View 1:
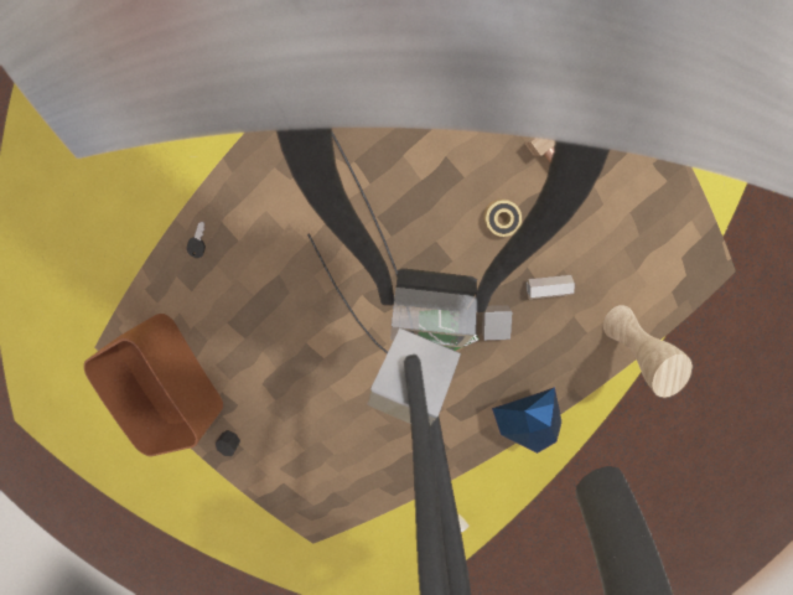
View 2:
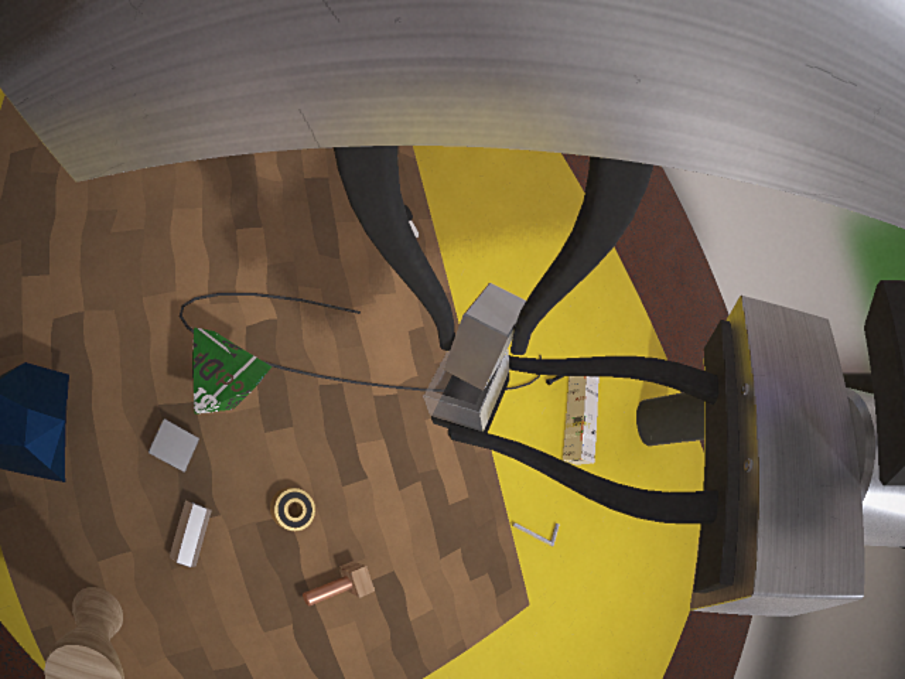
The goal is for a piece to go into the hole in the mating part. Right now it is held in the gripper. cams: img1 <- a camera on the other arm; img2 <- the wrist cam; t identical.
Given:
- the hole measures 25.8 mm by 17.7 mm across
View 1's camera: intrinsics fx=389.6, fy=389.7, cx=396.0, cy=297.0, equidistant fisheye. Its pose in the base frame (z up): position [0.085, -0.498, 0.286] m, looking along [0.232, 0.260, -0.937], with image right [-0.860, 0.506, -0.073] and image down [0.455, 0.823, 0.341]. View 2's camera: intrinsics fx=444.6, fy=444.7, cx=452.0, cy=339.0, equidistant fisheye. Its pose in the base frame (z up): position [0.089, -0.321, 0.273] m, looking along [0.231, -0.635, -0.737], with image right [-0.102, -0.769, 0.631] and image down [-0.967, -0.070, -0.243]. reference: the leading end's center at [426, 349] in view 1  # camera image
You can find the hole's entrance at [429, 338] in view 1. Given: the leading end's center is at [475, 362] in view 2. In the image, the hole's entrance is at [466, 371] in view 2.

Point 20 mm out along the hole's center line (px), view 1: [425, 387]
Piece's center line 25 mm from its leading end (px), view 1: [402, 405]
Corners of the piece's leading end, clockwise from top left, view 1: [401, 328], [459, 352], [448, 369], [395, 347]
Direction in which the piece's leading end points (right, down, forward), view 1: [0.37, -0.73, 0.57]
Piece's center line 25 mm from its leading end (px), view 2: [496, 312]
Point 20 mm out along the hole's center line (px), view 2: [460, 339]
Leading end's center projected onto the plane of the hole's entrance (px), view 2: [476, 370]
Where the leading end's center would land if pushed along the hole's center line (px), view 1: [427, 335]
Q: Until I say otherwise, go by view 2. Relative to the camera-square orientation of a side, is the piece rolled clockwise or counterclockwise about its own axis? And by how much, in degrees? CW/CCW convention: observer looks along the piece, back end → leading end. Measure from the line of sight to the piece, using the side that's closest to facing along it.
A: Clockwise, 7°
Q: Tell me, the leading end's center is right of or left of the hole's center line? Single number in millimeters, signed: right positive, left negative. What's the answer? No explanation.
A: 4
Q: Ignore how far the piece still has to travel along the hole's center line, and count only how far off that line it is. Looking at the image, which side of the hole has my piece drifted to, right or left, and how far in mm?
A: Right, 4 mm
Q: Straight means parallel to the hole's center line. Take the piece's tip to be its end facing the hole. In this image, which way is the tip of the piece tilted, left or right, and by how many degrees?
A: Left, 24 degrees
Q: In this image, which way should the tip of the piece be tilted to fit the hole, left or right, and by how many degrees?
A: Right, 24 degrees
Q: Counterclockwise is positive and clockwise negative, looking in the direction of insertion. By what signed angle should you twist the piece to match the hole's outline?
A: +2°
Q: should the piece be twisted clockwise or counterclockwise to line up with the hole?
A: counterclockwise
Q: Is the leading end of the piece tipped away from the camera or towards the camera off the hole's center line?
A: Towards
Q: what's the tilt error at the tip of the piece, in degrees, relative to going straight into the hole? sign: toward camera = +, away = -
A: +6°
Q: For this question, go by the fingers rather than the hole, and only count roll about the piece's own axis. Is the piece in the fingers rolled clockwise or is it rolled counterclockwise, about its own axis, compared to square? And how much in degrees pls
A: Clockwise, 20°
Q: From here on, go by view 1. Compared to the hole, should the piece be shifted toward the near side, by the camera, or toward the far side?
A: Toward the far side, 4 mm.
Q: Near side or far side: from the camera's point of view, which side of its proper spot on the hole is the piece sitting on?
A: Near side
